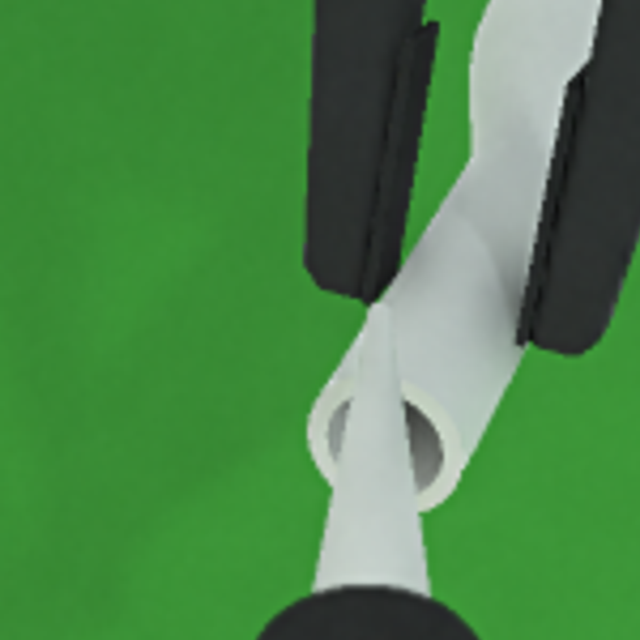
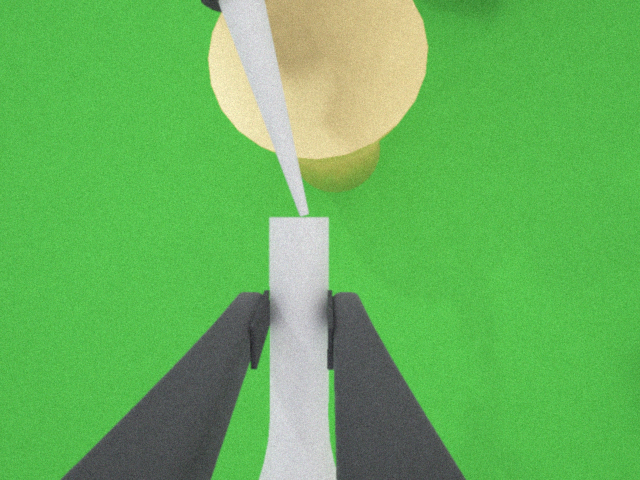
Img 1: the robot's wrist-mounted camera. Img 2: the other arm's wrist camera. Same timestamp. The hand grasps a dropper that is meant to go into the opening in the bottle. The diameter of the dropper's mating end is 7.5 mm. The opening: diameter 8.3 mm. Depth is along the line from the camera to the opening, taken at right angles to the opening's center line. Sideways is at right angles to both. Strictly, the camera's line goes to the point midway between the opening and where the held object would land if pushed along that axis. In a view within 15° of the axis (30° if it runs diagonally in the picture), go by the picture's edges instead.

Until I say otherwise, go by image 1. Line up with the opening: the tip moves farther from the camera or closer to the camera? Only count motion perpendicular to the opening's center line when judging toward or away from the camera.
Farther

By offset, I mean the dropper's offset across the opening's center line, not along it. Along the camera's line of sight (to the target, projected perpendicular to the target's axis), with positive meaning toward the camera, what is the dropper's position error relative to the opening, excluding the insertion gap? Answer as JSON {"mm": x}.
{"mm": 9}

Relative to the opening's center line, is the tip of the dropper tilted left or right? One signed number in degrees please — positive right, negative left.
-15

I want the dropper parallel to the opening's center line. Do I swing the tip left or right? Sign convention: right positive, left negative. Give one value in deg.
15

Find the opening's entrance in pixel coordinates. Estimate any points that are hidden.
x=384, y=446

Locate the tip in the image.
x=379, y=312

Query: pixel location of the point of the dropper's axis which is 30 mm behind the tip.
x=371, y=588

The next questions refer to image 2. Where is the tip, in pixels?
x=304, y=215

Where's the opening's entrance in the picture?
x=299, y=217

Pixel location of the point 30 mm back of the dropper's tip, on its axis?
x=253, y=40

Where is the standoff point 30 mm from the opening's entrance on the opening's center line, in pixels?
x=299, y=55

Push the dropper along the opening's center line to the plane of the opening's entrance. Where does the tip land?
x=304, y=217

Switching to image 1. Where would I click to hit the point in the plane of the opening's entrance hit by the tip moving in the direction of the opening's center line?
x=381, y=310
